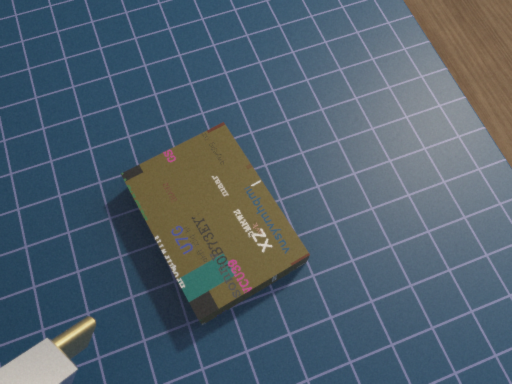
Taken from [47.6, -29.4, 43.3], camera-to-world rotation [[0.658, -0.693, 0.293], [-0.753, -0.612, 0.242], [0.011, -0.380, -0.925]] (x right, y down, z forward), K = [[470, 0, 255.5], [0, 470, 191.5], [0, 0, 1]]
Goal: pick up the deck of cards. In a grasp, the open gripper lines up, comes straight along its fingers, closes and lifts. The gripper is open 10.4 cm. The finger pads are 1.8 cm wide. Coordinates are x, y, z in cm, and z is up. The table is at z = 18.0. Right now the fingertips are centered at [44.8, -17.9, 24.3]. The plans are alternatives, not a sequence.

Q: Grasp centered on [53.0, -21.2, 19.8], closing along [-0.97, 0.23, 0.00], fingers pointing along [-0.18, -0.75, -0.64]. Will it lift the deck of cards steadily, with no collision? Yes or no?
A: Yes

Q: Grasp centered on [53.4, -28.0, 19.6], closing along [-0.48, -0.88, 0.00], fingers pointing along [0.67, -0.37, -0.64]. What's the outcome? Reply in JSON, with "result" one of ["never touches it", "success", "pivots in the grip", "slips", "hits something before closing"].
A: {"result": "hits something before closing"}
